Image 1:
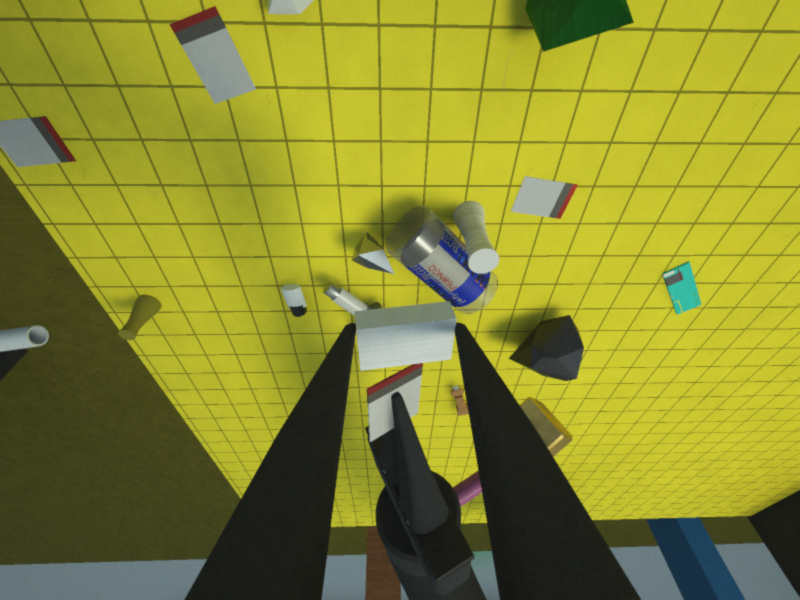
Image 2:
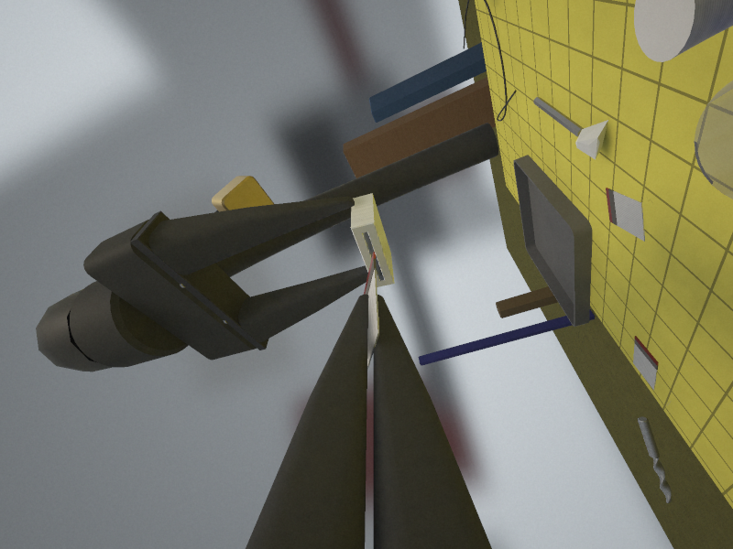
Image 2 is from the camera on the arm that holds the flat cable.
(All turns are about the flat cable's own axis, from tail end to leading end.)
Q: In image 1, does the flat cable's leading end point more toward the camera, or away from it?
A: toward
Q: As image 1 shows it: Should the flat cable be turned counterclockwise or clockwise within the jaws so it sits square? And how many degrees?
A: 8.3° clockwise
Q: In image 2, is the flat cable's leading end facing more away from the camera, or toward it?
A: away
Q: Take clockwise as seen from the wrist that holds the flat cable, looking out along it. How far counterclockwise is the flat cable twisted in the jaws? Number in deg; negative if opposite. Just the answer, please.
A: -8.3
